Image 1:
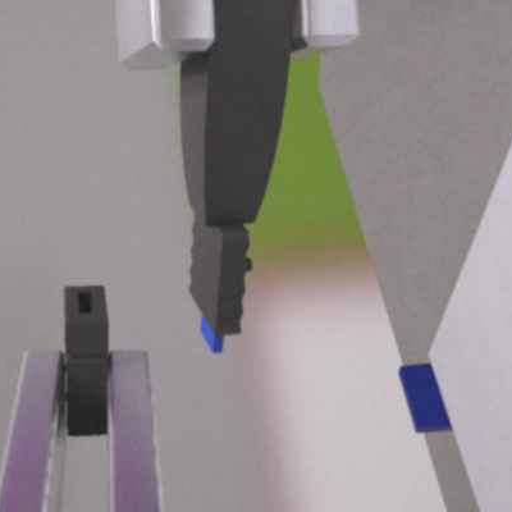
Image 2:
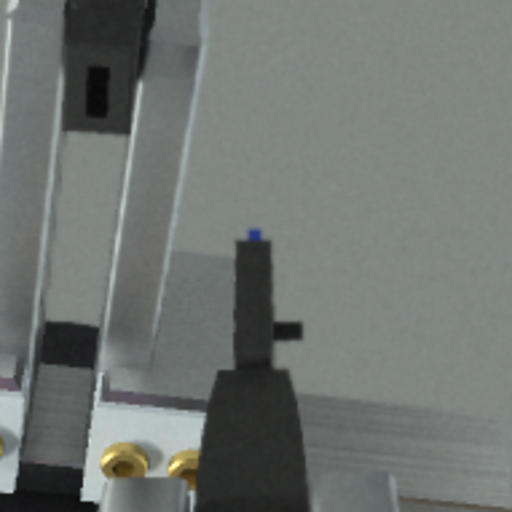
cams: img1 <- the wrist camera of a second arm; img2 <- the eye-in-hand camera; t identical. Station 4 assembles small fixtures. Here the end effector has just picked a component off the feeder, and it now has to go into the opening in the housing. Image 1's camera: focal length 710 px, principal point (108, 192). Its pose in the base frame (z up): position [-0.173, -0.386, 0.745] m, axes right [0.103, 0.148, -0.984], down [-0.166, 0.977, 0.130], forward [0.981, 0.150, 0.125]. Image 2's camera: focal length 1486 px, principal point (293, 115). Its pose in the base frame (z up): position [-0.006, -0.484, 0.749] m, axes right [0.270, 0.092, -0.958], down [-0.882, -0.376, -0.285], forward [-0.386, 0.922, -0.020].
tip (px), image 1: (211, 341)
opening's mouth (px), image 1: (85, 302)
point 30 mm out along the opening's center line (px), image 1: (83, 122)
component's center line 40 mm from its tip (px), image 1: (232, 55)
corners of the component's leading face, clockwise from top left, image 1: (200, 331), (209, 330), (222, 353), (212, 354)
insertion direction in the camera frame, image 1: [-0.01, 0.92, 0.40]
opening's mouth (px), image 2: (97, 92)
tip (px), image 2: (255, 247)
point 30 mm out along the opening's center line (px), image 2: (64, 316)
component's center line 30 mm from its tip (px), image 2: (253, 485)
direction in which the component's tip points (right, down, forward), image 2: [-0.01, -0.62, 0.79]
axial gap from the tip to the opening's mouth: 3.1 mm
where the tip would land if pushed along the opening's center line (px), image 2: (255, 227)
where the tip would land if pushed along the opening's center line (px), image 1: (209, 360)

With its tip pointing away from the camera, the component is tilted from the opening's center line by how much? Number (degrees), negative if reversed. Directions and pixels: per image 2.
0

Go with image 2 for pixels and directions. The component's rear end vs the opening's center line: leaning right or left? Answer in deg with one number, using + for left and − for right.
0

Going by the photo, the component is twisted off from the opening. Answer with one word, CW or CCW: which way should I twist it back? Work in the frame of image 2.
CW

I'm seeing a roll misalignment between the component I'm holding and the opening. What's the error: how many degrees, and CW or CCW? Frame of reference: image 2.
7° CCW

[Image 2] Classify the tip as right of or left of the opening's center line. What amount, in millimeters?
right, 16.8 mm

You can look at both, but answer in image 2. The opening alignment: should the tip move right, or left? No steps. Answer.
left

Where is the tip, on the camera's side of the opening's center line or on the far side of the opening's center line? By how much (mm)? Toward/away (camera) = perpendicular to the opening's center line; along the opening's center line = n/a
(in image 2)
far side, 16.3 mm

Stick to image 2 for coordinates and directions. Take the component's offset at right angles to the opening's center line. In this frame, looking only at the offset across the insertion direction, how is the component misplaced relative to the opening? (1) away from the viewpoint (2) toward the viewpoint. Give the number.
1
